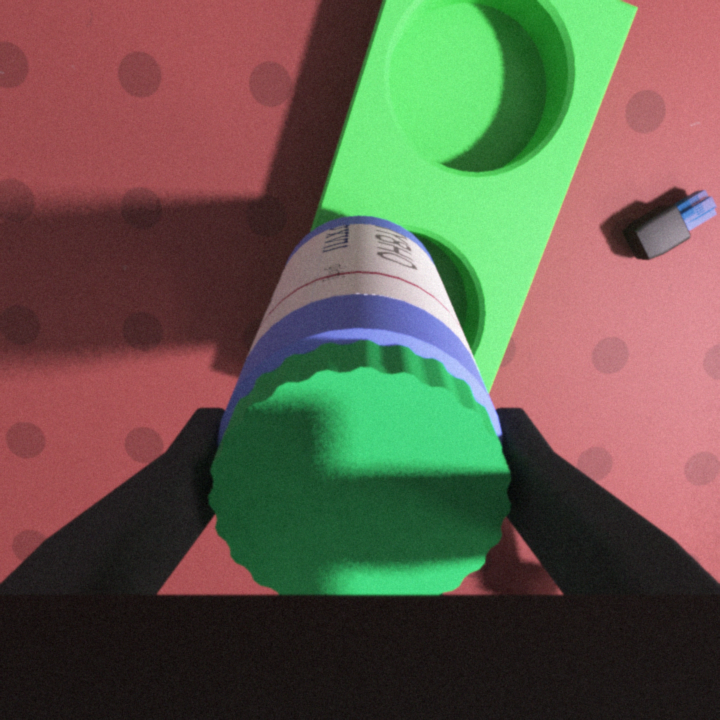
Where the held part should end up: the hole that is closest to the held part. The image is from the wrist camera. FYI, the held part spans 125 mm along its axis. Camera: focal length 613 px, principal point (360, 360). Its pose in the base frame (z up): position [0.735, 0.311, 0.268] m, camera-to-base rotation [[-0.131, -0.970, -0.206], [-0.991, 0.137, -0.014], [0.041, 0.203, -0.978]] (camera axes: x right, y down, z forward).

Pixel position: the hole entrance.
(396, 316)
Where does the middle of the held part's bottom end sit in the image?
(360, 293)
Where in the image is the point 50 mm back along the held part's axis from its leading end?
(360, 345)
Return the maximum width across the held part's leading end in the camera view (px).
146 px
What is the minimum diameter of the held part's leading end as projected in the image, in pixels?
139 px
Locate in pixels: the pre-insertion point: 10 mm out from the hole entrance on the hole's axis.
(399, 320)
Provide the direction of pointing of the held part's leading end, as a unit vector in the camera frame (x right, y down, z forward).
[0.00, -0.41, 0.91]
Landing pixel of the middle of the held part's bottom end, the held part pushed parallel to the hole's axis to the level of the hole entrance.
(358, 290)
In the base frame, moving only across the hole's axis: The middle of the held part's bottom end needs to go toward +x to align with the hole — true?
no
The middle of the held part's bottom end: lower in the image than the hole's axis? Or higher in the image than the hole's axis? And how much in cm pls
higher, 1.03 cm
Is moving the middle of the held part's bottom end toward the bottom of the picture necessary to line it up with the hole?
yes
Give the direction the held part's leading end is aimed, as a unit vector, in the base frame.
[0.21, -0.07, -0.98]
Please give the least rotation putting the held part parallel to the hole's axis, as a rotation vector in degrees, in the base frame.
[4, 12, 0]
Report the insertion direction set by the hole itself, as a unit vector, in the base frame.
[0.00, 0.00, -1.00]
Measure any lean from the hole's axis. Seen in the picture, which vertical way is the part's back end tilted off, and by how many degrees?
Down, 12°
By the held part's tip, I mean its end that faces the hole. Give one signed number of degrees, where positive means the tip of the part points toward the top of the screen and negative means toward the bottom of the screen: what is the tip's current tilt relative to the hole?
12
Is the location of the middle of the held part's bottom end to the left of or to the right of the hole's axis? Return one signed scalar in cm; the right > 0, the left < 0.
-1.50
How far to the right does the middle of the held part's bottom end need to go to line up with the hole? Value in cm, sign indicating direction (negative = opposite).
1.50
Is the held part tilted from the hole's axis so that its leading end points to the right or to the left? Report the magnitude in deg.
right, 2°
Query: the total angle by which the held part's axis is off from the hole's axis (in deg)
13°
